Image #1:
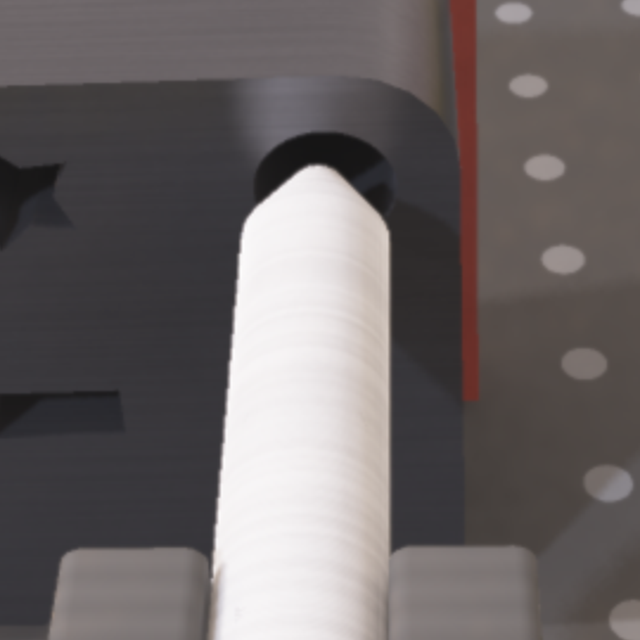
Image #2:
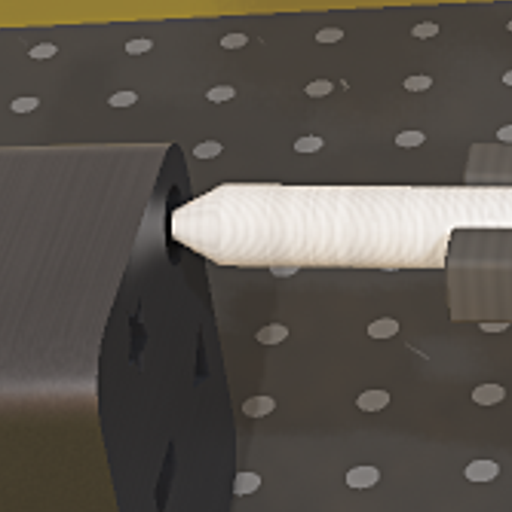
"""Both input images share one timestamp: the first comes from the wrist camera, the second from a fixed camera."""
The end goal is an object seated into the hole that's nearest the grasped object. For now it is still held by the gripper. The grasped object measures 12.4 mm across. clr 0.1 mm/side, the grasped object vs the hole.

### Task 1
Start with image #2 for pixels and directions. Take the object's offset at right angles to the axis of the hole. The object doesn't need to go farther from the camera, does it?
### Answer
Yes, it does.
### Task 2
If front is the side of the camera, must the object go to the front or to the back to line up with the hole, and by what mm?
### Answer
To the back, 0.8 mm.
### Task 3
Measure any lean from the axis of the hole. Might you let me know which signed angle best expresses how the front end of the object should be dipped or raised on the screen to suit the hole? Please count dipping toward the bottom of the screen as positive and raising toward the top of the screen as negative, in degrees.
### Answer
+2°
